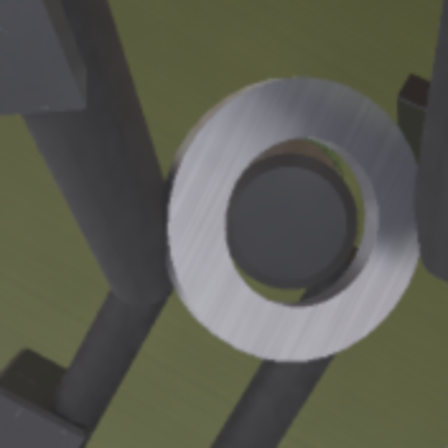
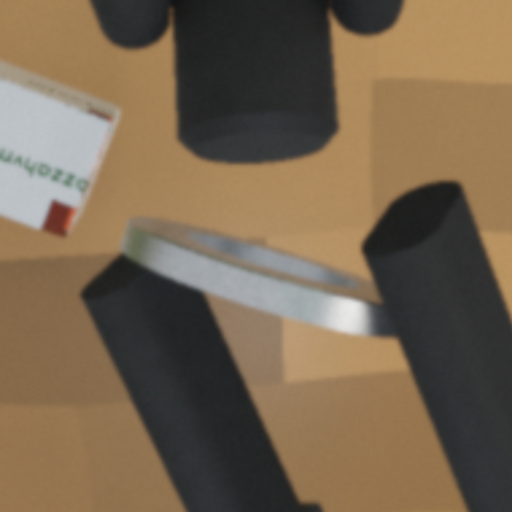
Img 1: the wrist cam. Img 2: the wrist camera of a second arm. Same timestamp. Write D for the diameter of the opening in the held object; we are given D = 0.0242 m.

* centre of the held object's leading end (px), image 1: (292, 221)
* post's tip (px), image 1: (289, 224)
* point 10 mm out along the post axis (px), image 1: (290, 233)
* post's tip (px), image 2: (259, 148)
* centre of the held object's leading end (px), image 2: (273, 259)
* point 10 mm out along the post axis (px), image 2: (263, 221)
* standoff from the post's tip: 15 mm
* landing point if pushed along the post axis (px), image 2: (266, 152)
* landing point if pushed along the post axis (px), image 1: (291, 209)
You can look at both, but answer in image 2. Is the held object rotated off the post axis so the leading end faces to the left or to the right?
right
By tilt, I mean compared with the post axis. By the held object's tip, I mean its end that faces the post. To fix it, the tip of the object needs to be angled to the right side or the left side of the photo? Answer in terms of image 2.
It needs to be angled to the left side.
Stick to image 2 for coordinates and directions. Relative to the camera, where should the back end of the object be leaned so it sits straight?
Toward the camera
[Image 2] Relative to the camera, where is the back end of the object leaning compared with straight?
Away from the camera
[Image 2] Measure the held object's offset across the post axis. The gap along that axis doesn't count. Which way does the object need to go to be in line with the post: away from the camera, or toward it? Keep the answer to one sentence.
It needs to go toward the camera.
